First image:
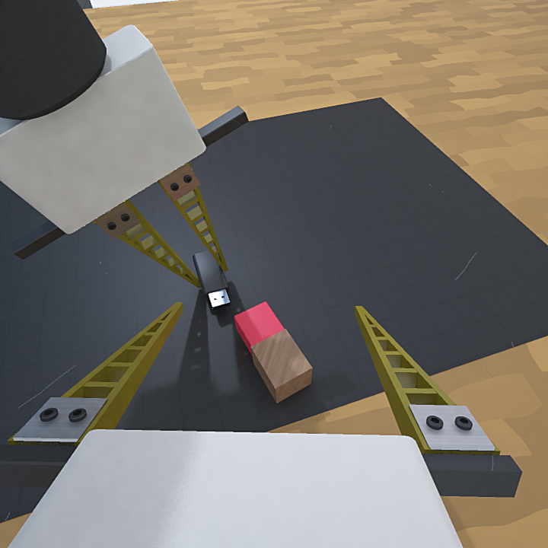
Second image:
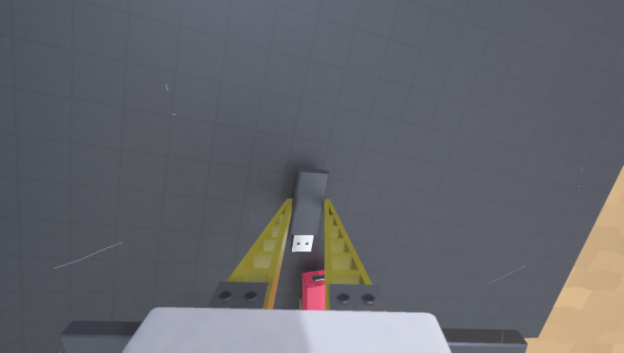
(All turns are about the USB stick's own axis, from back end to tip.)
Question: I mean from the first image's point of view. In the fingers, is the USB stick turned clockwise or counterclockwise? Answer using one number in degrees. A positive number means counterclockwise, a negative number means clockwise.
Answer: -17
